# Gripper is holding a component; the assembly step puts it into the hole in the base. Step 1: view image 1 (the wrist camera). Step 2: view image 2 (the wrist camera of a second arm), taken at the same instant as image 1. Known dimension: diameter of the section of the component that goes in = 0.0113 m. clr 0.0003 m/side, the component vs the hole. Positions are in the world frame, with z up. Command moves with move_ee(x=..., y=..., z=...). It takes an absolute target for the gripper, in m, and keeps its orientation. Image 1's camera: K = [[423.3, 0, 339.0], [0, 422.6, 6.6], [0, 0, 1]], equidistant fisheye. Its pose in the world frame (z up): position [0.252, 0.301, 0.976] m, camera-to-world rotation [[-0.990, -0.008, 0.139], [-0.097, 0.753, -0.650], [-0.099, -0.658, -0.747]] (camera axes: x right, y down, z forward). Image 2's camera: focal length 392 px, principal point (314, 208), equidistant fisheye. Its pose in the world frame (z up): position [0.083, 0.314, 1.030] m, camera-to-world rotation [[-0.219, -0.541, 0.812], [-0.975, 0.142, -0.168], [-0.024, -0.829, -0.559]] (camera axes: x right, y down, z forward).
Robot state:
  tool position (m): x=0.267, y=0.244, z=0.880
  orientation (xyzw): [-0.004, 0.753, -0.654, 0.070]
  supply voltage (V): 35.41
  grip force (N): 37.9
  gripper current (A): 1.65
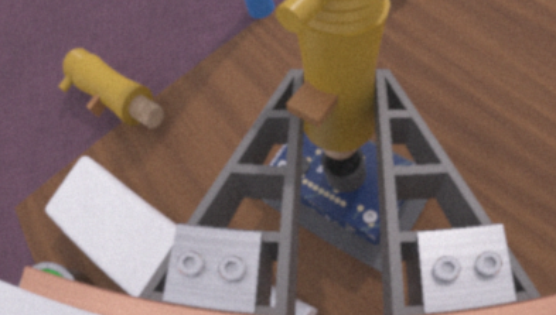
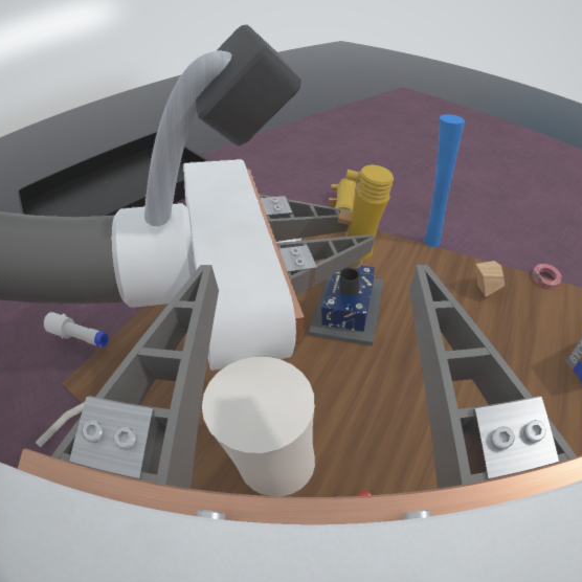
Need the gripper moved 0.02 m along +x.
move_ee(x=0.287, y=0.244, z=0.880)
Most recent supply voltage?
35.41 V
